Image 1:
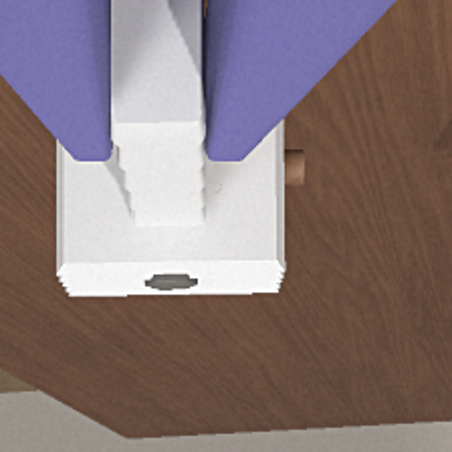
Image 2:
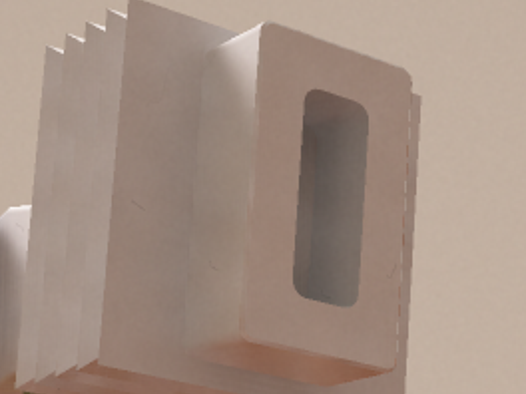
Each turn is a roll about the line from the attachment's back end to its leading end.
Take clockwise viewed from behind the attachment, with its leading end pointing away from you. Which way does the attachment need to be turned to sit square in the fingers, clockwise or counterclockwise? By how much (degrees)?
0°
